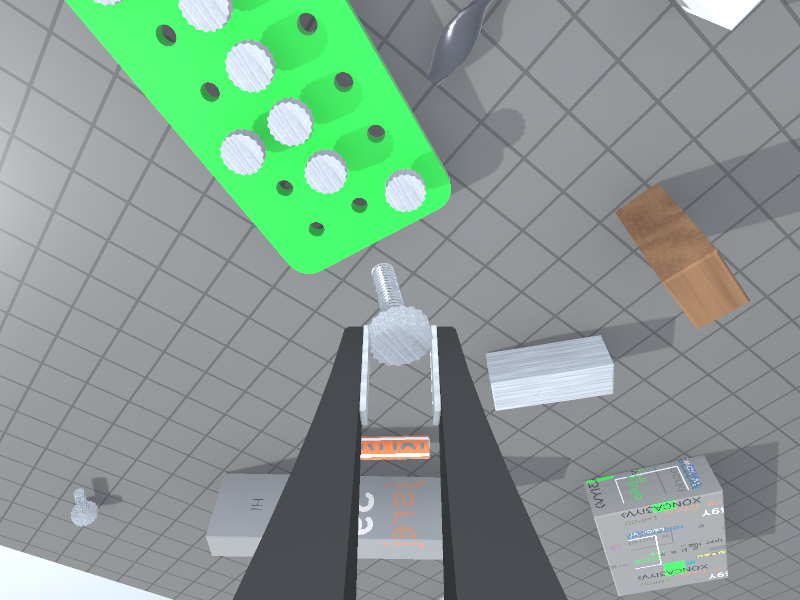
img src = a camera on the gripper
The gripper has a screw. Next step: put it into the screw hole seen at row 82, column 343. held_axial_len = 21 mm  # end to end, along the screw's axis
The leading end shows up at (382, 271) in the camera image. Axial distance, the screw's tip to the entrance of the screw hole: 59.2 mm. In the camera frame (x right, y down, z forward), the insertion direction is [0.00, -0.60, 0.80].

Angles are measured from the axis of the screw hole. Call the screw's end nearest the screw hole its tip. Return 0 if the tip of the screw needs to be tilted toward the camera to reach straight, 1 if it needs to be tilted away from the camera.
1
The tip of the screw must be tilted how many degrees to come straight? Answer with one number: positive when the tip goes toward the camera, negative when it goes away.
-7°
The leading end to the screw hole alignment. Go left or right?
Left
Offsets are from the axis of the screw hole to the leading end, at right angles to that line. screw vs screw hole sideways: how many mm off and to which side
16 mm, right
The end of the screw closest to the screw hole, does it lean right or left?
It leans left.
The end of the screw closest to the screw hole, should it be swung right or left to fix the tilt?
It should be swung right.
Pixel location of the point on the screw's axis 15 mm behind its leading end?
(396, 322)
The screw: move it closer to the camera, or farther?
Closer
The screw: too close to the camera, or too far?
Too far
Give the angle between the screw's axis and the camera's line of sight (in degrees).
43
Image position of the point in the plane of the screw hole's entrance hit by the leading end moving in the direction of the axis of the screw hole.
(387, 161)
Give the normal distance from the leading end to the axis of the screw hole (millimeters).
25
